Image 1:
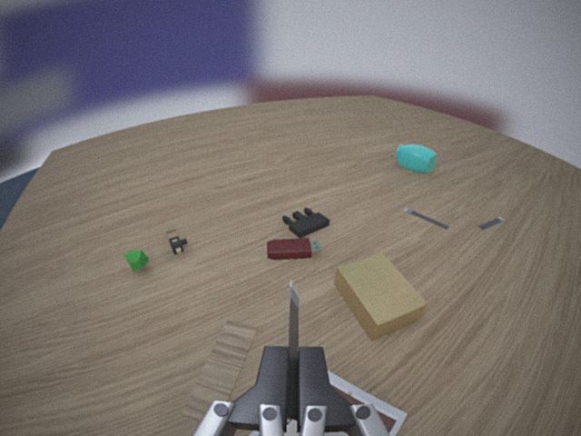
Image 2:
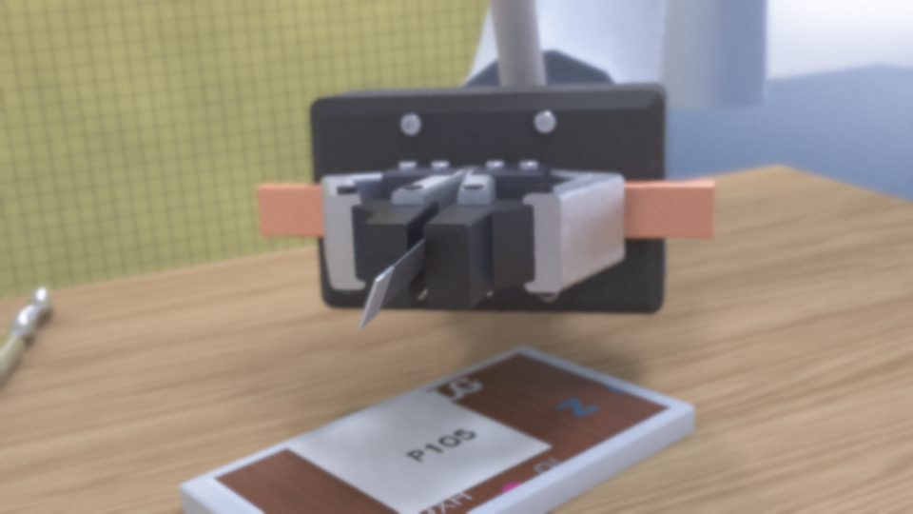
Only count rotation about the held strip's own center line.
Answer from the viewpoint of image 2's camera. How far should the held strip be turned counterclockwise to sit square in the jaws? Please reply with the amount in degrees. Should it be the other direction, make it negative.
23

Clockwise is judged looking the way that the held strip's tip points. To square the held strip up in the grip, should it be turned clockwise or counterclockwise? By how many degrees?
clockwise, 23 degrees
